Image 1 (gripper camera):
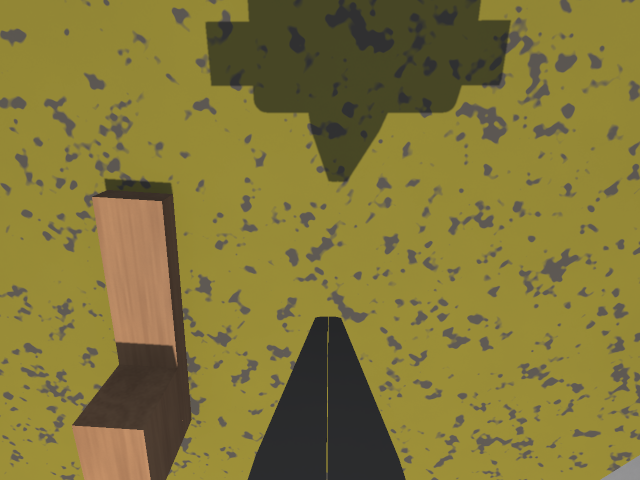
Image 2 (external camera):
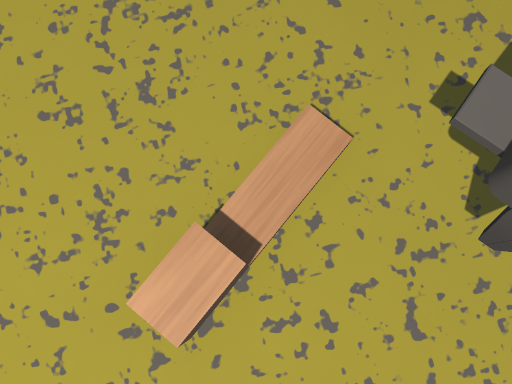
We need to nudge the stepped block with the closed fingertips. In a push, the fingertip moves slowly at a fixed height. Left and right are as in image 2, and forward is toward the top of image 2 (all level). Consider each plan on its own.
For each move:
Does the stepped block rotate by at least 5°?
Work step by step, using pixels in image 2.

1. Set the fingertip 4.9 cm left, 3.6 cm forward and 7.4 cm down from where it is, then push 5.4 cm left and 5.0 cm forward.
Center of mass: (221, 251)
Path: (358, 192) to (270, 113)
Looking along the push, its line passes 8.4 cm right of the center of mass.
Pushing on the right turns it counterclockwise.
Answer: Yes

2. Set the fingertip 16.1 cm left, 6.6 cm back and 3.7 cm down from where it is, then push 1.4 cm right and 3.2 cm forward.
Center of mass: (221, 251)
Path: (161, 371) to (190, 309)
The line of the push goes through the center of mass.
That leaves almost no lever to turn it.
Answer: No
